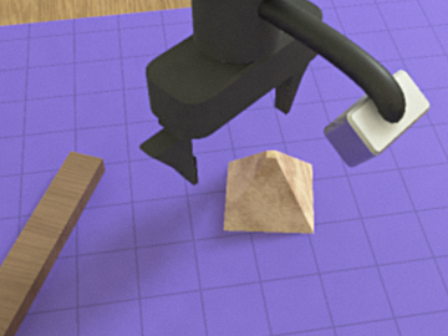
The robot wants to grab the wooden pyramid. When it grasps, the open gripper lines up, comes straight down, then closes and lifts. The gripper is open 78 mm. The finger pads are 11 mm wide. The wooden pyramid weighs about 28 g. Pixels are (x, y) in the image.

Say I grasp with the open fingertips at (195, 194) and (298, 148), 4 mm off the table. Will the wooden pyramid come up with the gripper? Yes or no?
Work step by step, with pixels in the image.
Way in: clear.
The fingers overlap it by 20 mm from their tips.
They meet a corner or a slope.
That's too steep for friction to hold.
Answer: No
